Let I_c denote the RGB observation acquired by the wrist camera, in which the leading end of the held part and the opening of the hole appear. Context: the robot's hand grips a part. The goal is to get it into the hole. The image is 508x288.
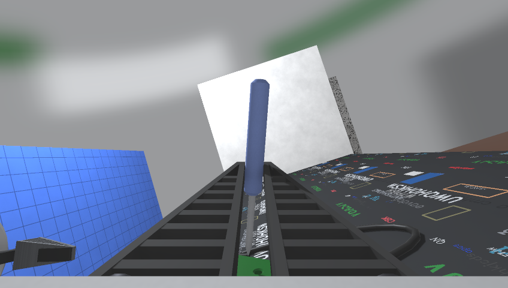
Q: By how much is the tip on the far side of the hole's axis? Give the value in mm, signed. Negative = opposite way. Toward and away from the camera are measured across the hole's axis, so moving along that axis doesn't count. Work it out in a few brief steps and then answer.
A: Tip at [248, 255], hole at [258, 271]
Gap along the axis ≈ 7.0 mm
Pushed straight in, it lands at [249, 267]
Its miss has a component of 4.5 px to the far side
Scale that way ≈ 1.04 px/mm
Offset = 4.5 / 1.04 = 4.3 mm
=> 4.3
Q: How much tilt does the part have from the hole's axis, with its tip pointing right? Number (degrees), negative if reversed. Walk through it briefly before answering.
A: Tip at [248, 255]
50 mm back along its center line: [254, 165]
If it were straight, that would be at [238, 164]
The difference has a component of 15.8 px right
At about 1.89 px/mm, that's 15.8 / 1.89 = 8.4 mm
Its rear end leans asin(8.4 / 50) = 10° that way, so its tip points left
=> -10
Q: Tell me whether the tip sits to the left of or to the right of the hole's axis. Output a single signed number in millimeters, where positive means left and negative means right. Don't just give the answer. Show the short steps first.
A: Tip at [248, 255], hole at [258, 271]
Gap along the axis ≈ 7.0 mm
Pushed straight in, it lands at [249, 267]
Its miss has a component of 8.4 px left
Scale that way ≈ 1.86 px/mm
Offset = 8.4 / 1.86 = 4.5 mm
=> 4.5
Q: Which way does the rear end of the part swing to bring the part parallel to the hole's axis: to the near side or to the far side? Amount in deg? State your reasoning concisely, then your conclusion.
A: If it were straight, the part would be seen about 63° from end-on
It's seen about 59° from end-on
Its rear end leans 63 - 59 = 4° to the near side, so its tip points to the far side
=> 4 deg to the far side
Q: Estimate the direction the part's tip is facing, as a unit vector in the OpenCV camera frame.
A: [-0.07, 0.99, 0.11]
